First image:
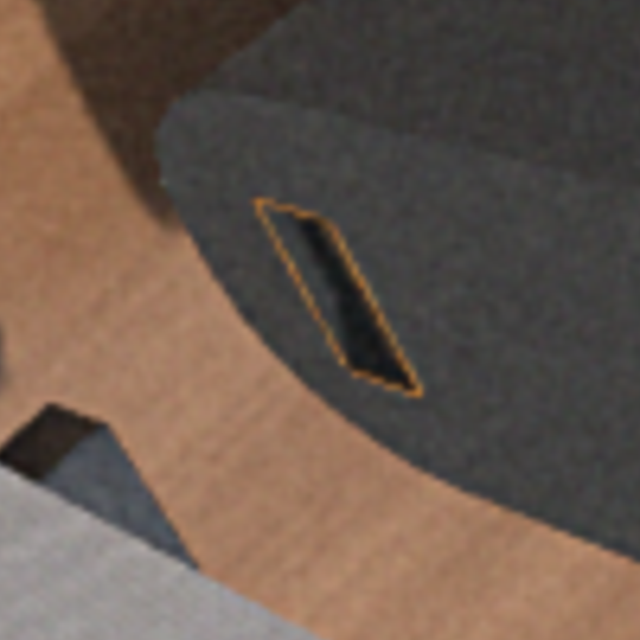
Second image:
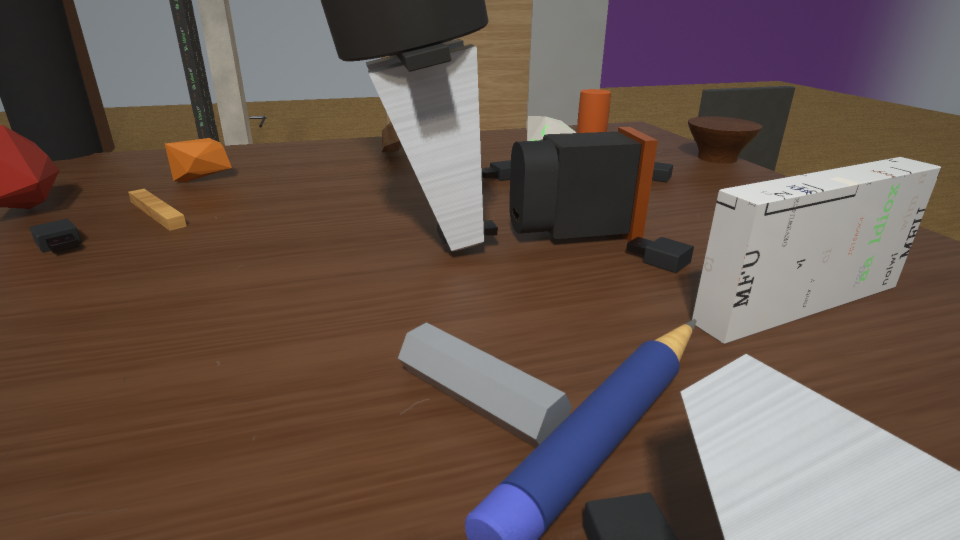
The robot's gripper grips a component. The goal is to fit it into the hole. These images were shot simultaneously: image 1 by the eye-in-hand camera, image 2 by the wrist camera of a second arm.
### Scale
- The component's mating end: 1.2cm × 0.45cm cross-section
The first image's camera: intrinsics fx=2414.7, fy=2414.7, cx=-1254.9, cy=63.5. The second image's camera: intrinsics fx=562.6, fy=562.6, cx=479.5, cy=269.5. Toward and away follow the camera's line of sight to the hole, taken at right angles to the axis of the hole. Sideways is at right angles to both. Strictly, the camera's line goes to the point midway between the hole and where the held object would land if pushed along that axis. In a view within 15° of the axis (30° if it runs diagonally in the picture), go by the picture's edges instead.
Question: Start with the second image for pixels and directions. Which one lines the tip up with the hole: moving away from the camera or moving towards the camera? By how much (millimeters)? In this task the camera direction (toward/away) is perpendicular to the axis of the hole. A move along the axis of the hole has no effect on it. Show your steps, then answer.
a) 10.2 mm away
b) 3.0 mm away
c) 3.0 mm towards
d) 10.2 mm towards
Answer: The second image: tip at [494, 227], hole at [515, 214]
The first image: tip at [127, 485], hole at [338, 297]
Let g be the gap along the axis, d the offset away from the second image's camera, and s the offset downward in the second image
s ≈ 6.4 mm
In the second image it looks 11.9 mm out along the axis: 0.97 g + 0.26 d = 11.9
In the first image it looks 0.9 mm across the axis (down is positive): -0.95 d - 0.31 s = 0.9
Solving: g = 13.1 mm, d = -3.0 mm
=> b
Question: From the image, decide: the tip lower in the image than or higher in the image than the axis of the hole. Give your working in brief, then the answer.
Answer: Tip at [494, 227], hole at [515, 214]
Gap along the axis ≈ 13.2 mm
Pushed straight in, it lands at [518, 225]
Its miss has a component of 11.5 px down in the image
Scale that way ≈ 1.8 px/mm
Offset = 11.5 / 1.8 = 6.4 mm
=> Lower
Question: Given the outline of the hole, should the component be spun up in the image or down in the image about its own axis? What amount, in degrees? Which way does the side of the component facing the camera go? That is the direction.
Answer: 0°
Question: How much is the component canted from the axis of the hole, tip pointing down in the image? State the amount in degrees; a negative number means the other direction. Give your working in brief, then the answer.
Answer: Tip at [494, 227]
30 mm back along its center line: [441, 229]
If it were straight, that would be at [440, 231]
The difference has a component of 2.2 px up in the image
At about 1.86 px/mm, that's 2.2 / 1.86 = 1.2 mm
Its rear end leans asin(1.2 / 30) = 2° that way, so its tip points down in the image
=> 2
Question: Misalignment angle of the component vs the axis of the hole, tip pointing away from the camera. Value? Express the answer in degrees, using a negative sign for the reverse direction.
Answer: 3
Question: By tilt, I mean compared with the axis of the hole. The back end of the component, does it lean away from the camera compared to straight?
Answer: No
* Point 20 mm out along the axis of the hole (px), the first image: [52, 520]
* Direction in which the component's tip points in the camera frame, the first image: [0.77, -0.64, 0.08]
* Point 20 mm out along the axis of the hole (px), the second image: [480, 216]
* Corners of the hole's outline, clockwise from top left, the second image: [513, 206], [518, 214], [518, 222], [512, 214]
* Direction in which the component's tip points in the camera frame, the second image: [0.97, -0.05, 0.24]
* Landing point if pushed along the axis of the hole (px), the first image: [307, 344]
